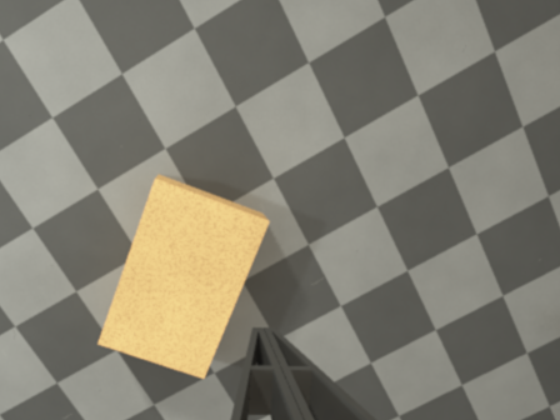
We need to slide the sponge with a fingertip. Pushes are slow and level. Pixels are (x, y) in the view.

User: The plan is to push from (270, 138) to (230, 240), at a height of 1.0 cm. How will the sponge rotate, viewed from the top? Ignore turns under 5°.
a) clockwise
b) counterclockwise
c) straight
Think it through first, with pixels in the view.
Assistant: In the view, it goes mostly down.
The center of mass is at (181, 277).
The push's line passes right of the center of mass.
Pushing down, right of the center of mass, turns it clockwise.
Answer: a
